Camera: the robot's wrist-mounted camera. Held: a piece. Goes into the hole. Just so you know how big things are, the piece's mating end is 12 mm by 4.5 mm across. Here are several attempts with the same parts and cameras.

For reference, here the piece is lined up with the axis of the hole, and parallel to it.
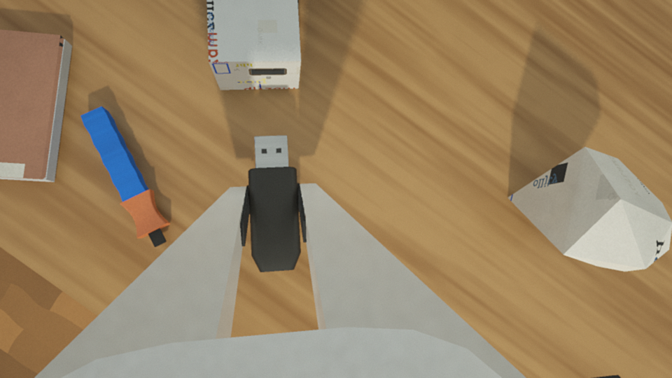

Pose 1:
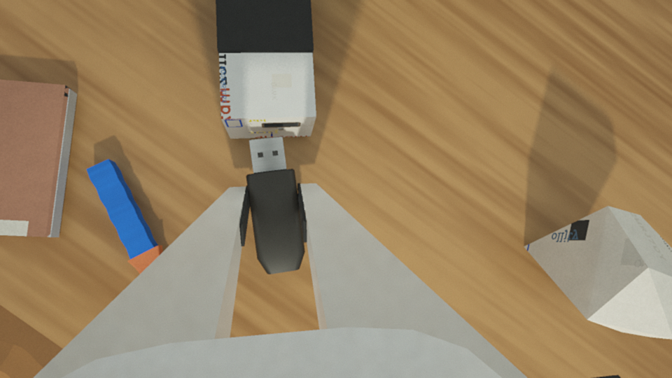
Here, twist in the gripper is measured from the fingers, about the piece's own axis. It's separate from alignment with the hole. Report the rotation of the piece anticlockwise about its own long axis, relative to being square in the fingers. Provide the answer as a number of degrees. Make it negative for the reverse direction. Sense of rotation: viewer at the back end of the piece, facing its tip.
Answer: 0

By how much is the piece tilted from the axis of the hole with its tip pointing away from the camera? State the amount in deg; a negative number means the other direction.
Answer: -10

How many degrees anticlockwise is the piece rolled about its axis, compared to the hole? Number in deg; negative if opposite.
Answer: 1

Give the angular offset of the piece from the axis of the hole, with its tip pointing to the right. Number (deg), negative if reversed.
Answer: -5

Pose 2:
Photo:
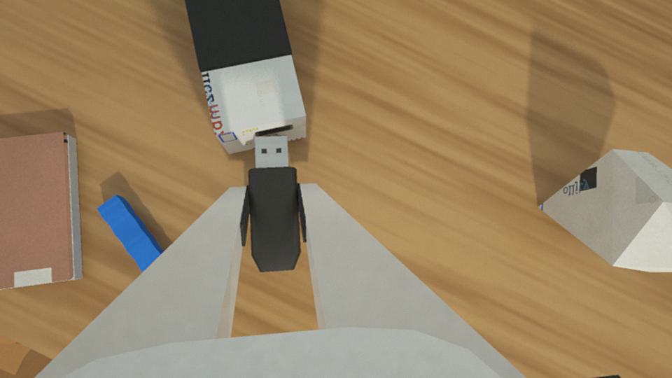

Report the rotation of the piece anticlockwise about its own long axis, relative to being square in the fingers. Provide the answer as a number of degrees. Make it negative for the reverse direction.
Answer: 0

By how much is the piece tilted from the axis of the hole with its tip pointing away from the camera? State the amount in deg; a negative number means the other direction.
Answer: -2

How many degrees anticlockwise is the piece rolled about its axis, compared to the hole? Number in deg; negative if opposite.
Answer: -3

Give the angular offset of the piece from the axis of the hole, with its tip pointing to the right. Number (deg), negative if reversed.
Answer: 10

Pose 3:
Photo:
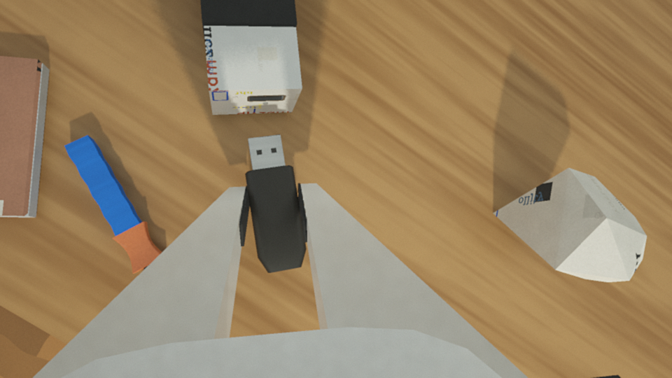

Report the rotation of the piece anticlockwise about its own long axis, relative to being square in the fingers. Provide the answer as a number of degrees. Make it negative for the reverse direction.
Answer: -3

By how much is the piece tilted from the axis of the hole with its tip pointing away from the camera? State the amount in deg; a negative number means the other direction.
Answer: 0

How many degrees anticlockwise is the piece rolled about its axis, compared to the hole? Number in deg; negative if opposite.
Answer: 4

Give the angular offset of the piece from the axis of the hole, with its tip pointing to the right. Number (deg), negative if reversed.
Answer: -4
